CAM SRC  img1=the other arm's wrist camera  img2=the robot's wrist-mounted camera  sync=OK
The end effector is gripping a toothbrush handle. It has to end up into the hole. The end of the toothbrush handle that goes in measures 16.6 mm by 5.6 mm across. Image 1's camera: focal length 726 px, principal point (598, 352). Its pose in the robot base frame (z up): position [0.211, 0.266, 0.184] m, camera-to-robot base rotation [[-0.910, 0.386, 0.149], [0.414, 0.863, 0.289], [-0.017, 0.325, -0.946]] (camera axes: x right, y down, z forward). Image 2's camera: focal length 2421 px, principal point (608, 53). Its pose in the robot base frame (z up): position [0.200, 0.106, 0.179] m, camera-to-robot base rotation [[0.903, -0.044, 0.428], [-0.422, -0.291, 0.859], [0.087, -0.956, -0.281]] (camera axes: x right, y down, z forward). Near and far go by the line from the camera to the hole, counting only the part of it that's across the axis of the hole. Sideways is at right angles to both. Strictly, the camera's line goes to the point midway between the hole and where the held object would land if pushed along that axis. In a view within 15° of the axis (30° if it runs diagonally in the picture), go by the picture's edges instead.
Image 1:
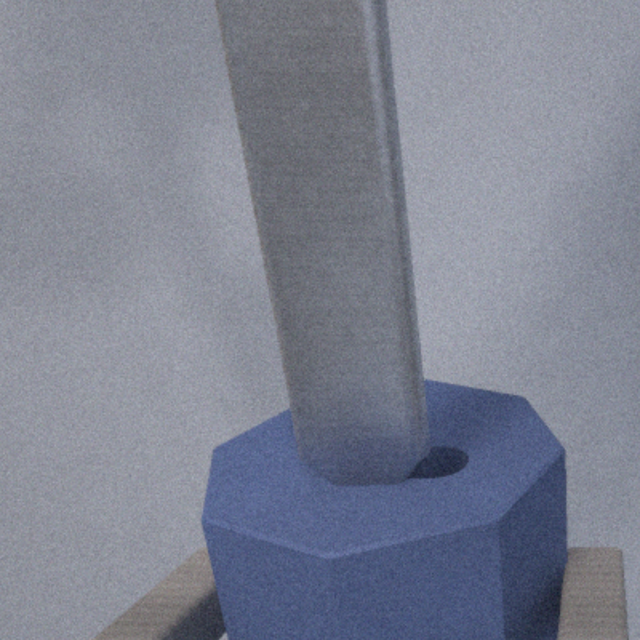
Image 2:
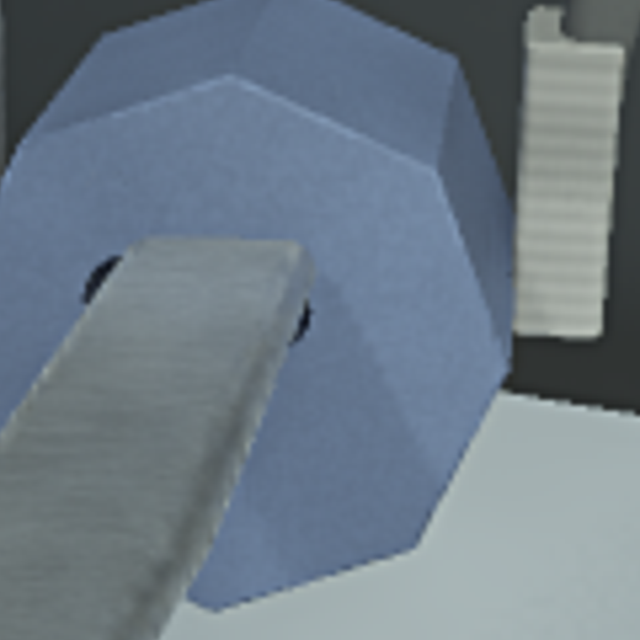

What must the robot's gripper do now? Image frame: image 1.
Swing the toothbrush handle's rear end 3° farther from the camera, pivoting on its leading end. Roll it 2° clockwise, as seen from its rear end. Shift the toothbrush handle 3.7 mm right and 3.7 mm farther from the camera. Then push it straight in.
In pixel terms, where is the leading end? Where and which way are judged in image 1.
(369, 477)
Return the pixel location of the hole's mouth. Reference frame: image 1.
(396, 461)
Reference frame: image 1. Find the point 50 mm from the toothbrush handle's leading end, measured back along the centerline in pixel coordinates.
(311, 70)
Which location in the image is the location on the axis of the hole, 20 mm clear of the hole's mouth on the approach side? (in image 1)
(381, 324)
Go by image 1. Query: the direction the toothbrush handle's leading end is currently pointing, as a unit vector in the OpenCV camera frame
[-0.01, 0.91, 0.41]
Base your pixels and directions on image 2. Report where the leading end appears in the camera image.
(225, 256)
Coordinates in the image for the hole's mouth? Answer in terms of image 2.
(197, 305)
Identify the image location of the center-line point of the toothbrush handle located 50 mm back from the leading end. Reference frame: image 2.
(114, 465)
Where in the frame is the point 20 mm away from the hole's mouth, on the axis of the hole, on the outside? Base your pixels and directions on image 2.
(158, 394)
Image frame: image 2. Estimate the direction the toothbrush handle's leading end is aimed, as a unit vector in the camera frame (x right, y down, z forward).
[-0.01, -0.19, 0.98]
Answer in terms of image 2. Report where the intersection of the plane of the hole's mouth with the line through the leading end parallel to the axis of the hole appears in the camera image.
(225, 255)
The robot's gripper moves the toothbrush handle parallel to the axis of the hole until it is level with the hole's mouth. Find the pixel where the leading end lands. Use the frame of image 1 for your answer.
(369, 479)
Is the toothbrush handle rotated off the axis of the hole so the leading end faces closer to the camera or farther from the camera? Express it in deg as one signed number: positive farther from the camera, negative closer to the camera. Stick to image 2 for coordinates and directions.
3
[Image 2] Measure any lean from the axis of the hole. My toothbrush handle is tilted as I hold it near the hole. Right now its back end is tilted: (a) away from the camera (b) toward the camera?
b
